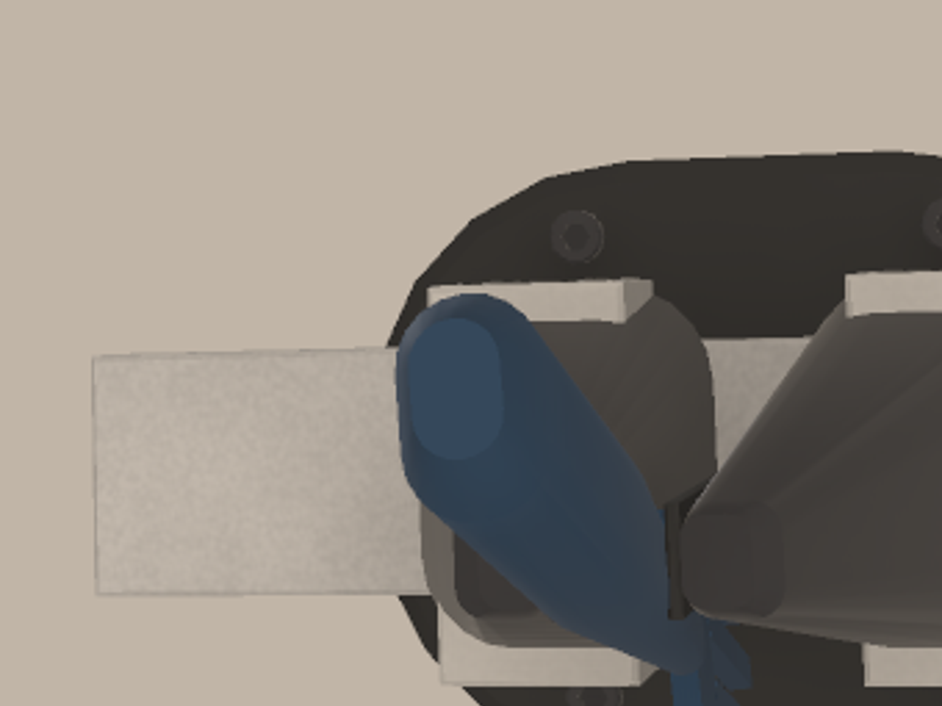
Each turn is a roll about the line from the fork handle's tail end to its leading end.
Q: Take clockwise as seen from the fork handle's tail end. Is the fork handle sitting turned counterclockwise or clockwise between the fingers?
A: clockwise
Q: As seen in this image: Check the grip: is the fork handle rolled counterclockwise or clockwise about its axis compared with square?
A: counterclockwise
